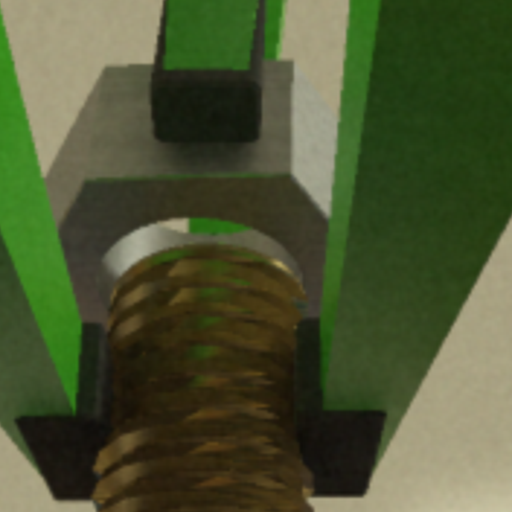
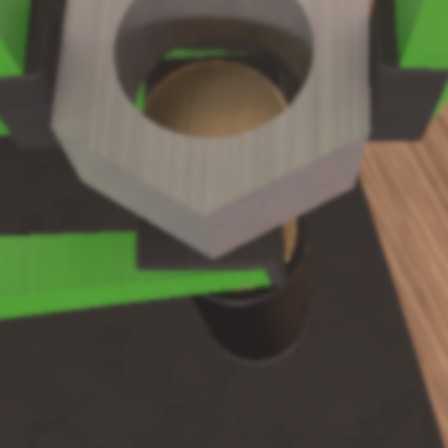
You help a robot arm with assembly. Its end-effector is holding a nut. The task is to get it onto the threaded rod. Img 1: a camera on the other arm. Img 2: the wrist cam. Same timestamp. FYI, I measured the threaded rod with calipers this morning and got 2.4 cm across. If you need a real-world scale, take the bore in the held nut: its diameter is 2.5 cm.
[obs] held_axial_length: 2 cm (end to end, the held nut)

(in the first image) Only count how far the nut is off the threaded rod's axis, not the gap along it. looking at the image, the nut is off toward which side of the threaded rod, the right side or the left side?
the left side
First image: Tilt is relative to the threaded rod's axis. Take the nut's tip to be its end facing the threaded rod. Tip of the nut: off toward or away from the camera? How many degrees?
Toward, 2.3°
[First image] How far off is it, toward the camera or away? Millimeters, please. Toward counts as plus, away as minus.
-1 mm
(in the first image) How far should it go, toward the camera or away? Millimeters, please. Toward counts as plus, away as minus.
+1 mm
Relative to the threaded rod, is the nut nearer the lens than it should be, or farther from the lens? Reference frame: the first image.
Farther
